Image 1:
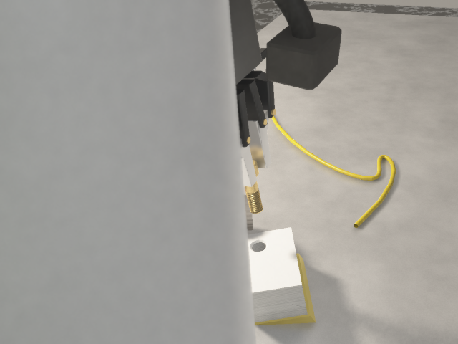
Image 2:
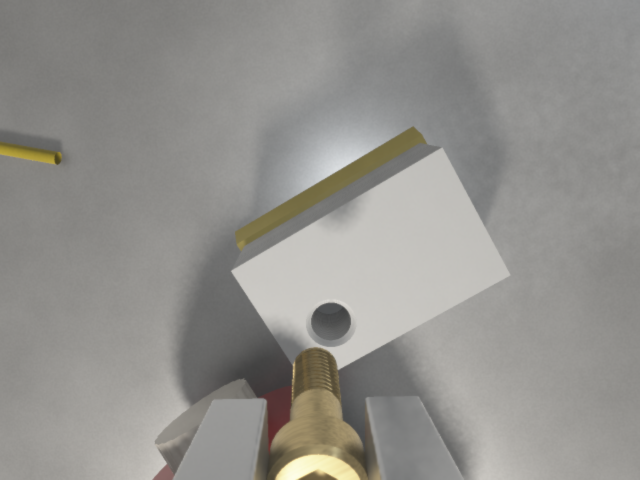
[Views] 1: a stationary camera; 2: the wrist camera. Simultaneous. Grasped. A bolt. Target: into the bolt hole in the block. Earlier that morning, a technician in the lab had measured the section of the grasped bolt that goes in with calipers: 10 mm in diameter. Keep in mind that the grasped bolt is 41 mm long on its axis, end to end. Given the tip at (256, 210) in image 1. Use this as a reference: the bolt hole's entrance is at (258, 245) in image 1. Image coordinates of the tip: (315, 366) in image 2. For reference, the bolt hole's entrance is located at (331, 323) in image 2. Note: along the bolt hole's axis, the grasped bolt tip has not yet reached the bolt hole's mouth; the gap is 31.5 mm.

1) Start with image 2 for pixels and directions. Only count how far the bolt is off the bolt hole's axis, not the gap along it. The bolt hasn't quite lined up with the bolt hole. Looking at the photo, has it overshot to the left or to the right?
It has overshot to the left.

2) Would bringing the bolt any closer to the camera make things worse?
Yes

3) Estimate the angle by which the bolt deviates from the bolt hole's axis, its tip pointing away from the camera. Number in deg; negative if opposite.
0
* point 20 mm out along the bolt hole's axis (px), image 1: (254, 225)
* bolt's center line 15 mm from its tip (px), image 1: (253, 193)
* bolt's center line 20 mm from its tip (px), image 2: (316, 415)
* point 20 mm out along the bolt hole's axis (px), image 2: (334, 353)
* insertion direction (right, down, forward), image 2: [-0.01, -0.21, 0.98]
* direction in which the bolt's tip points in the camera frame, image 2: [-0.01, -0.21, 0.98]
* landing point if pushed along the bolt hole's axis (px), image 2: (314, 315)
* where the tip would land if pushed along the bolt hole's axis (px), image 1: (264, 242)

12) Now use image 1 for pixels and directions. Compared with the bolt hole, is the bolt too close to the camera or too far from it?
Too far

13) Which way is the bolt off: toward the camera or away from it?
Away from the camera, 2.4 mm.
